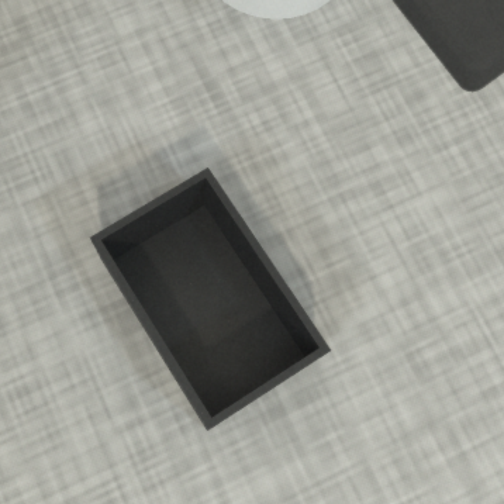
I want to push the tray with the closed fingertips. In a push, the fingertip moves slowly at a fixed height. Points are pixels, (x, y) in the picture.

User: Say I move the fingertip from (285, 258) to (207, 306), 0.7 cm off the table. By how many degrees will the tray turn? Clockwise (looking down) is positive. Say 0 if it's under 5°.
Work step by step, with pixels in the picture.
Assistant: In the picture, it goes mostly left.
The center of mass is at (207, 303). Projected to the push's height, it's at (206, 307).
The push's line passes through the center of mass.
Pushing left, through the center of mass, slides it with almost no turn.
Answer: 0
